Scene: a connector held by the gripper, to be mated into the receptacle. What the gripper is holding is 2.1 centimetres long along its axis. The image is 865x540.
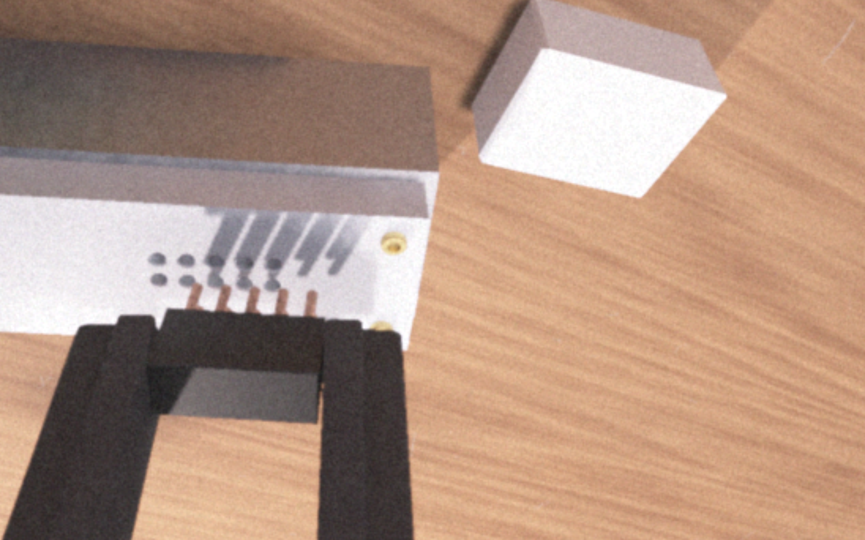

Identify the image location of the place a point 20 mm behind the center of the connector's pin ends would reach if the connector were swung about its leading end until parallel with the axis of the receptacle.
(242, 398)

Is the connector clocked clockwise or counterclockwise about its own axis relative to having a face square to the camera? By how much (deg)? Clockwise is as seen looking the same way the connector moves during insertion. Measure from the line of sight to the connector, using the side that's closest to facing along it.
counterclockwise, 11°

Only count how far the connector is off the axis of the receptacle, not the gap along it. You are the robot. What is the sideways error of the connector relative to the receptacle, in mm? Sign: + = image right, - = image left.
+7.7 mm

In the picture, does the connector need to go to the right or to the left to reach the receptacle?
It needs to go to the left.

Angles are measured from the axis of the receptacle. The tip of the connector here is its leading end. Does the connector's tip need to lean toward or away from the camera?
It needs to lean toward the camera.

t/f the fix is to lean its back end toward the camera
false

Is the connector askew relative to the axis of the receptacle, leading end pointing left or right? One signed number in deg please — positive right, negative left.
4

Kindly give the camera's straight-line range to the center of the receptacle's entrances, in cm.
14.7 cm

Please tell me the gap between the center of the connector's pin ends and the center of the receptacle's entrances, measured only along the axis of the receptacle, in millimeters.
2.9 mm

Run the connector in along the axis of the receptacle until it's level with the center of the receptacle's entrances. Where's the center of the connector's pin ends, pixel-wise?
(257, 289)

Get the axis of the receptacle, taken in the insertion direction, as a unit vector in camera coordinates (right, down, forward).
[-0.02, -0.55, 0.84]

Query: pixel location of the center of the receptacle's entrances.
(216, 272)

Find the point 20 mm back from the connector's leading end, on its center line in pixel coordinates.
(234, 388)

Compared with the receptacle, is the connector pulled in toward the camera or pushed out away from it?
Pushed out

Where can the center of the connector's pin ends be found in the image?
(255, 301)

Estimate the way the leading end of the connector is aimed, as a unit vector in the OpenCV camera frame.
[0.03, -0.45, 0.89]

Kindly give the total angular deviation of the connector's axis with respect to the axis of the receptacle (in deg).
7°

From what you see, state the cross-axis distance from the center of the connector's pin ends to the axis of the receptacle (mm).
8.2 mm
